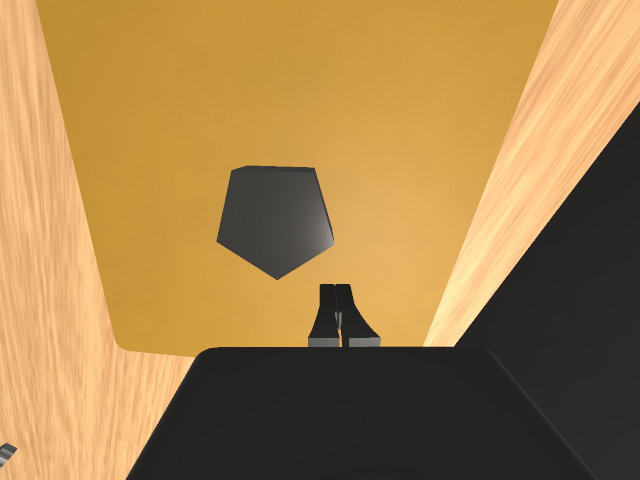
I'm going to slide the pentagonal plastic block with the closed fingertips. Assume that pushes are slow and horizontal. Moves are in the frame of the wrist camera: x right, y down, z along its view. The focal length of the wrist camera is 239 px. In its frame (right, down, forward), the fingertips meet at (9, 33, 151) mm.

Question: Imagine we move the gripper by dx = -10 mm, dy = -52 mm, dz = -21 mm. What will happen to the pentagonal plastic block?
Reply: It slides, and turns counterclockwise by about 40° (seen from above).
